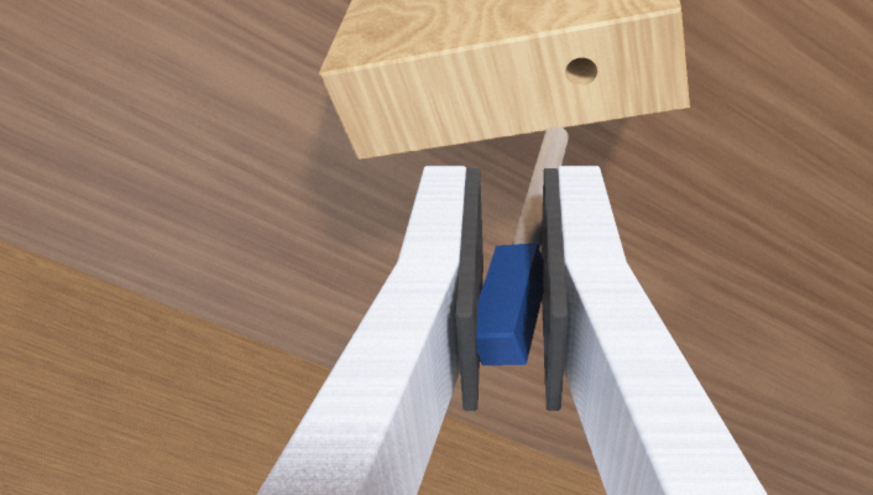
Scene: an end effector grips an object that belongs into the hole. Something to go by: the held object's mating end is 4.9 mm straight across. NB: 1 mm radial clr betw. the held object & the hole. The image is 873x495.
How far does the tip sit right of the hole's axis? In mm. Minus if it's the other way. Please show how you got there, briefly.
Tip at (557, 134), hole at (581, 71)
Gap along the axis ≈ 12.5 mm
Pushed straight in, it lands at (557, 100)
Its miss has a component of 24.3 px left
Scale that way ≈ 4.69 px/mm
Offset = 24.3 / 4.69 = 5.2 mm
Answer: -5.2
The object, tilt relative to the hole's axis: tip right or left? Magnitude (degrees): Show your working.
Tip at (557, 134)
50 mm back along its center line: (506, 316)
If it were straight, that would be at (555, 322)
The difference has a component of 48.6 px left
At about 6.39 px/mm, that's 48.6 / 6.39 = 7.6 mm
Its back end leans asin(7.6 / 50) = 9° that way, so its tip points right
Answer: right, 9°
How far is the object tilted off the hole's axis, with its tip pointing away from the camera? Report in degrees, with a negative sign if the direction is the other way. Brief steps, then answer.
If it were straight, the object would be seen about 36° from end-on
It's seen about 36° from end-on
Its back end leans 36 - 36 = 0°
Answer: 0
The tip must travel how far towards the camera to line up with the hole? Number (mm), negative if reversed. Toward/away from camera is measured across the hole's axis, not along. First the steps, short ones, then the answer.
Tip at (557, 134), hole at (581, 71)
Gap along the axis ≈ 12.5 mm
Pushed straight in, it lands at (557, 100)
Its miss has a component of 28.3 px away from the camera
Scale that way ≈ 4.02 px/mm
Offset = 28.3 / 4.02 = 7.0 mm
Answer: 7.0
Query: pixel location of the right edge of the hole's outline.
(597, 71)
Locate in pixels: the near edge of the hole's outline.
(581, 57)
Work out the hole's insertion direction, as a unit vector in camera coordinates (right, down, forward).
[0.05, -0.67, 0.74]
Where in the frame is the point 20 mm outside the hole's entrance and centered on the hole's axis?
(583, 126)
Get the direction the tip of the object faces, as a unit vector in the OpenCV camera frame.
[0.20, -0.65, 0.73]
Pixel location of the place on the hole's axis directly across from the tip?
(582, 104)
